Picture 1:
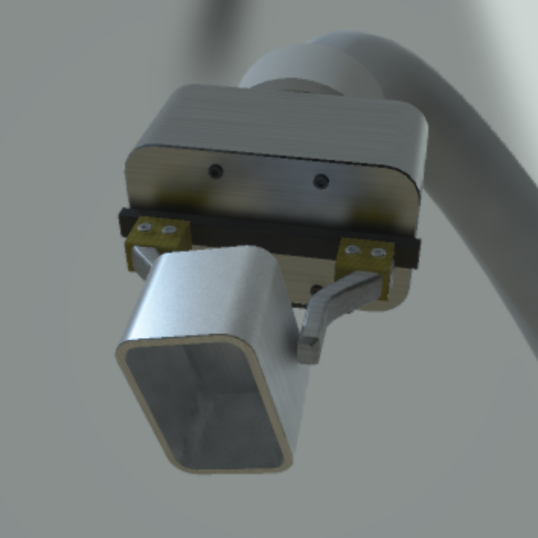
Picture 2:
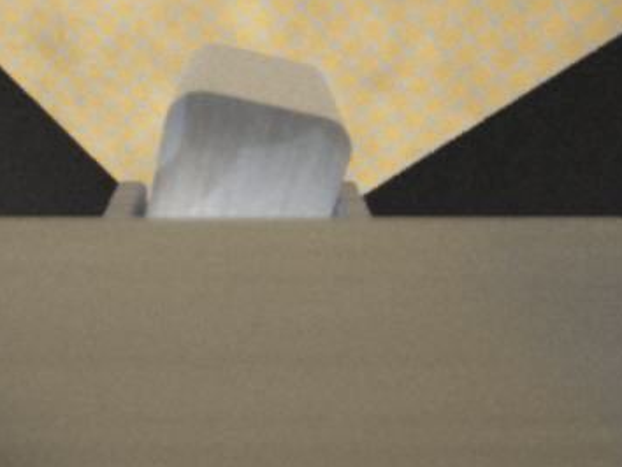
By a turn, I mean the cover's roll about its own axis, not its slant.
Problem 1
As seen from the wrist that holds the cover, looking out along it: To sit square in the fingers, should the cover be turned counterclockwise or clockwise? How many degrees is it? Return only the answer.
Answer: Counterclockwise, 13°

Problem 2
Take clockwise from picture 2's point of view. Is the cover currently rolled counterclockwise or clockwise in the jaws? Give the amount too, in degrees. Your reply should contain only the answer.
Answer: Clockwise, 13°

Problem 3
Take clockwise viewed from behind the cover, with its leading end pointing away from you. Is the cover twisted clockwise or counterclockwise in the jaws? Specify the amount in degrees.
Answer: Clockwise, 13°

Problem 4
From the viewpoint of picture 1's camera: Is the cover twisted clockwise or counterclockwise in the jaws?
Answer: Counterclockwise
